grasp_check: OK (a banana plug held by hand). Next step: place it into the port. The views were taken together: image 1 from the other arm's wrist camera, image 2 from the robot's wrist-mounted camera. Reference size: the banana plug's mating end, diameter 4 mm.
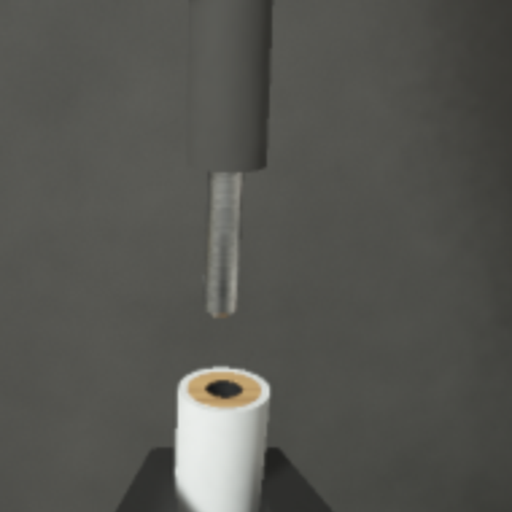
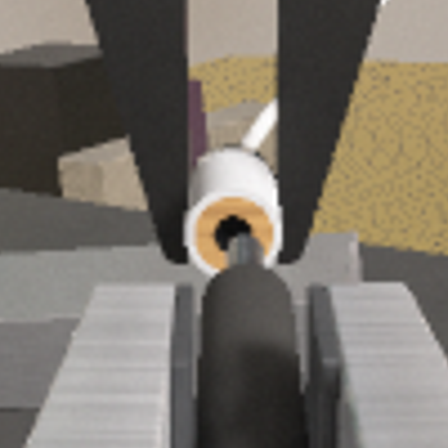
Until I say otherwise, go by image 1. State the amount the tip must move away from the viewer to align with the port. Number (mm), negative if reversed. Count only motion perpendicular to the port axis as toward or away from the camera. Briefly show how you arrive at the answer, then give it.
Image 1: tip at (219, 312), port at (224, 389)
Image 2: tip at (245, 250), port at (233, 235)
Let g be the gap along the axis, d the offset away from image 1's camera, and s the offset to the right in image 1
s ≈ -1.0 mm
In image 1 it looks 9.0 mm out along the axis: 0.87 g + 0.49 d = 9.0
In image 2 it looks 1.7 mm out along the axis: 0.29 g + 0.95 d - 0.12 s = 1.7
Solving: g = 11.4 mm, d = -1.8 mm
Answer: 1.8
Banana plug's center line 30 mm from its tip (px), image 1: (229, 55)
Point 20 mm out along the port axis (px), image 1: (231, 238)
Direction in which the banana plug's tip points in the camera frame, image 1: [-0.01, 0.97, 0.23]
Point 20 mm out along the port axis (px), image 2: (234, 289)
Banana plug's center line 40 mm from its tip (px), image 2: (249, 396)
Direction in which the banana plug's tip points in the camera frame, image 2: [0.00, -0.21, 0.98]
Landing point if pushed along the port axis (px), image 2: (244, 221)
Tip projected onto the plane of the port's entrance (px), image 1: (215, 396)
